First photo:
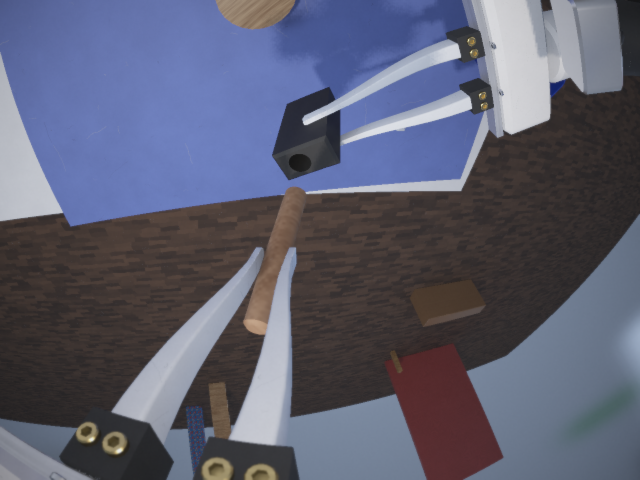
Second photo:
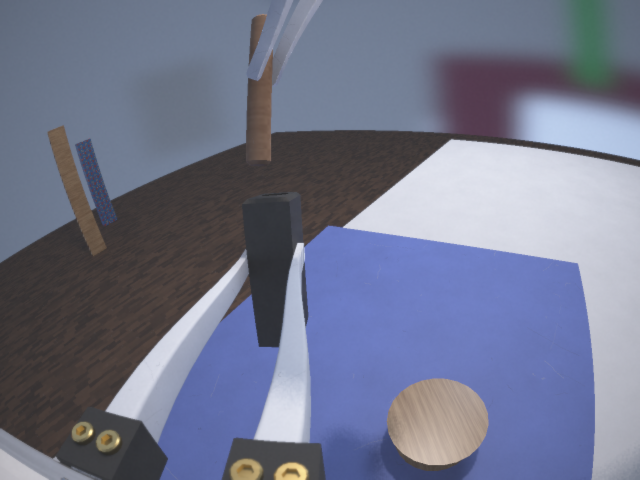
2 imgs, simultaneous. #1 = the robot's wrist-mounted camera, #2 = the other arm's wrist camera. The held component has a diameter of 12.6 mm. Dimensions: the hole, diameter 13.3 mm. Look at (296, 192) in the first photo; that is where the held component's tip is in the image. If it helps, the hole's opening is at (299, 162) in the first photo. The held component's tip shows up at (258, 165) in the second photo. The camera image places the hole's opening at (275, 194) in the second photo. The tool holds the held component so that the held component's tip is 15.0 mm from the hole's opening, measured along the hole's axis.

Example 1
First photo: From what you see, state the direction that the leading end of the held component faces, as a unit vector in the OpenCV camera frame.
[0.16, -0.76, 0.63]
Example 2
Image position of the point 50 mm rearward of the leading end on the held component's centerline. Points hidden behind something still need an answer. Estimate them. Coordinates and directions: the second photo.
(260, 72)
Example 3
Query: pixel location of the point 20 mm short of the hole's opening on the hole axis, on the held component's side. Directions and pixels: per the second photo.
(272, 153)
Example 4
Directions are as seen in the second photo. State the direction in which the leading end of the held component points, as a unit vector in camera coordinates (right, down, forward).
[0.00, 0.99, 0.12]
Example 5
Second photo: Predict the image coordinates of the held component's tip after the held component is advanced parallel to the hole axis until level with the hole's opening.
(260, 194)
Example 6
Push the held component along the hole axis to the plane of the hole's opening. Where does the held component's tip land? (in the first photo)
(299, 176)
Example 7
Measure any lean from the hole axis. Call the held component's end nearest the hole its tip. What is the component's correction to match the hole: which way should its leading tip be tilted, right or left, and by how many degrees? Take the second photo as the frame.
Right, 4 degrees
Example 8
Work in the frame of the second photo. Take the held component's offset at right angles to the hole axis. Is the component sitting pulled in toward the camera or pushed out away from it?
Pushed out away from the camera, 7 mm.
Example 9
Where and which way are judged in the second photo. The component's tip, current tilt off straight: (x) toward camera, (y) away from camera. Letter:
x
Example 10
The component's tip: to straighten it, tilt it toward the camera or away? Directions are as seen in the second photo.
Away, by 5°.
